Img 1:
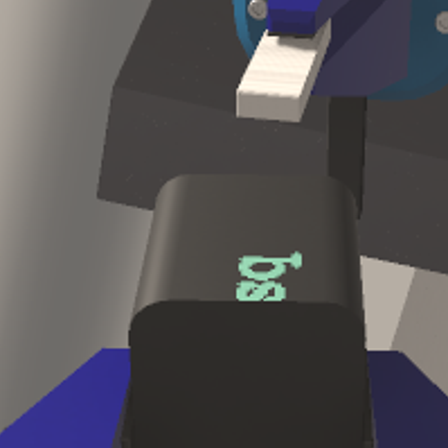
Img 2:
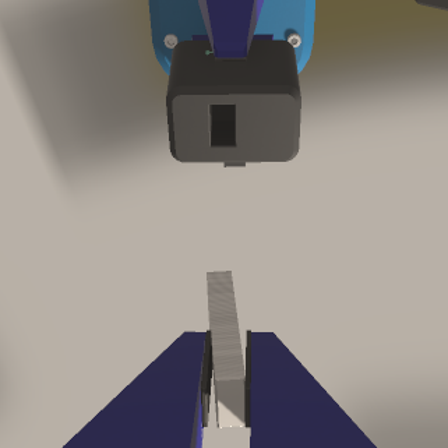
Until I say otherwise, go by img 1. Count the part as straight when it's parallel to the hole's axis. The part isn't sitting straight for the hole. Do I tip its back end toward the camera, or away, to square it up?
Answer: Away
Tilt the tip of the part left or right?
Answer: Right
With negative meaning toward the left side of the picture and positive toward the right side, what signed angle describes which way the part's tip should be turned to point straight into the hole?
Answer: +10°
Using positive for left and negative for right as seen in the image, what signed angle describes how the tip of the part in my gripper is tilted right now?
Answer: 10°
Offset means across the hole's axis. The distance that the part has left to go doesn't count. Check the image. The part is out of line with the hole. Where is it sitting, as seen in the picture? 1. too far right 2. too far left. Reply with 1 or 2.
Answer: 2
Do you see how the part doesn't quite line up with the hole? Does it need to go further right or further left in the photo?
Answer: It needs to go further right.
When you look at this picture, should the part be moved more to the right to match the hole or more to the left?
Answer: right
